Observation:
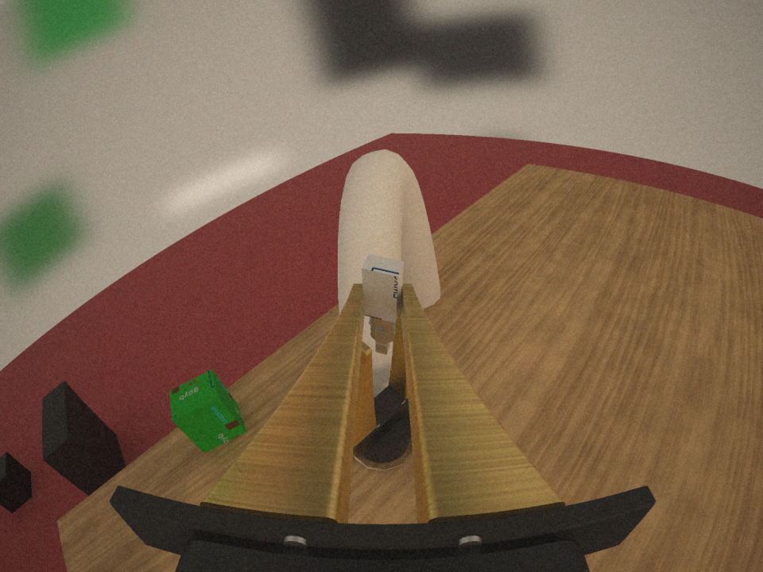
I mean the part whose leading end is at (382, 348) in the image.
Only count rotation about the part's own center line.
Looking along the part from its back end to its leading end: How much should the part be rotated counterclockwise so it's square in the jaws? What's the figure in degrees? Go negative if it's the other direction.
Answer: +17
